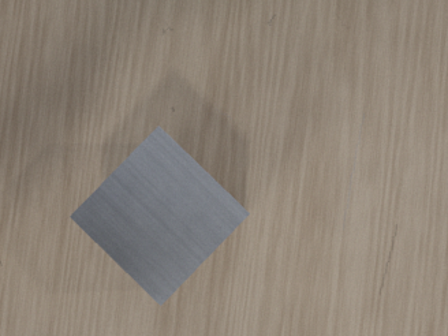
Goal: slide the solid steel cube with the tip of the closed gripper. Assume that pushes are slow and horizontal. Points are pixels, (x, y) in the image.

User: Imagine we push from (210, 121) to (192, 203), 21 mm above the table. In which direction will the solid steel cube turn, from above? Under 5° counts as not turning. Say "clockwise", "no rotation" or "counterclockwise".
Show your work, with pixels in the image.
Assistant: In the image, it goes mostly down.
The center of mass is at (168, 215).
The push's line passes right of the center of mass.
Pushing down, right of the center of mass, turns it clockwise.
Answer: clockwise
